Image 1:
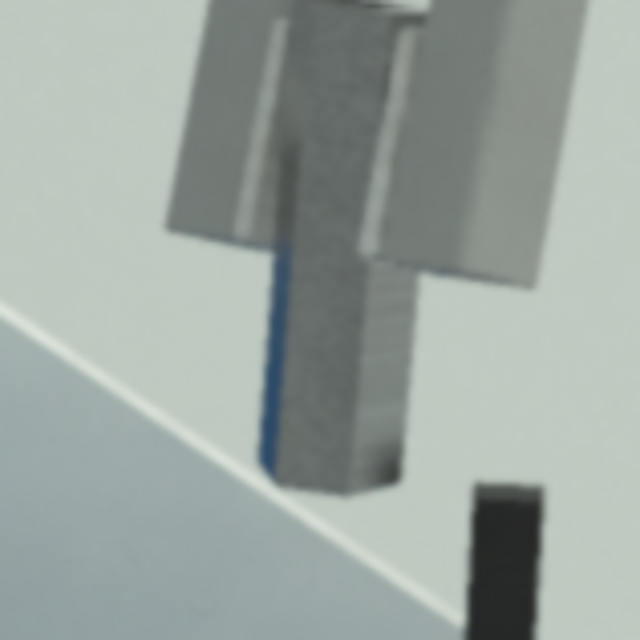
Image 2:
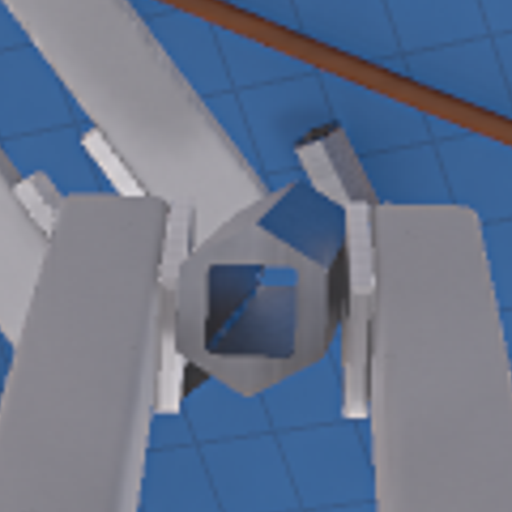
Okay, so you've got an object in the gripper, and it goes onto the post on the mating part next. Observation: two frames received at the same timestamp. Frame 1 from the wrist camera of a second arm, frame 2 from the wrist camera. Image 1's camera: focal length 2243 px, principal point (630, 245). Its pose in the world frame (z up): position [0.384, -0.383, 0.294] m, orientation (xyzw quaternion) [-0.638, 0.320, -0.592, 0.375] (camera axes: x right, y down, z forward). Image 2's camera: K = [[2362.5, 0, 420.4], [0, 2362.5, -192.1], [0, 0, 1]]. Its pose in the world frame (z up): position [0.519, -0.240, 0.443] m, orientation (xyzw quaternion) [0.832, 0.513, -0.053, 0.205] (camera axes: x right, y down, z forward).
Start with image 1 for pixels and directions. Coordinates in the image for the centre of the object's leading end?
(328, 476)
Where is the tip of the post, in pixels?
(508, 491)
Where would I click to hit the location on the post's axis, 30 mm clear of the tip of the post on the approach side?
(528, 152)
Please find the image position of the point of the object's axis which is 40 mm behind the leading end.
(366, 18)
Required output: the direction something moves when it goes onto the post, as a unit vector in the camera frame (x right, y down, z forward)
[-0.06, 0.99, 0.11]
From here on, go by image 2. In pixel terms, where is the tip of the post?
(170, 364)
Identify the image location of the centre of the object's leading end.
(296, 249)
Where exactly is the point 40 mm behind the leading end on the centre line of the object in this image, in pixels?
(252, 308)
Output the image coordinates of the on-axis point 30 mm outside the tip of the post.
(145, 436)
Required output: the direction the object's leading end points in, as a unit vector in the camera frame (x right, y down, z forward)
[0.03, 0.07, 1.00]
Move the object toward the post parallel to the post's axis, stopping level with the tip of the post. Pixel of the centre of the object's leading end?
(296, 247)
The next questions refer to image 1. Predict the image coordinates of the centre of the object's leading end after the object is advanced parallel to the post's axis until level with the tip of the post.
(328, 485)
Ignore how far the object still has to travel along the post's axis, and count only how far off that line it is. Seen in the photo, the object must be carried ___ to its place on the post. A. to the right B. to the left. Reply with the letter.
A
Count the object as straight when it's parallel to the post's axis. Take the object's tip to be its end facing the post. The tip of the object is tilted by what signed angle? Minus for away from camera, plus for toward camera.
-3.9°
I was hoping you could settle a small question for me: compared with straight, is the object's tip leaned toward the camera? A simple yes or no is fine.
No
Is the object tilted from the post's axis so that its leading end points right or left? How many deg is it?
left, 2.0°
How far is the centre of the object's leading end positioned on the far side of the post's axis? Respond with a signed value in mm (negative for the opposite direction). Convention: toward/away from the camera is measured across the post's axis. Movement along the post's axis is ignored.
-0.9
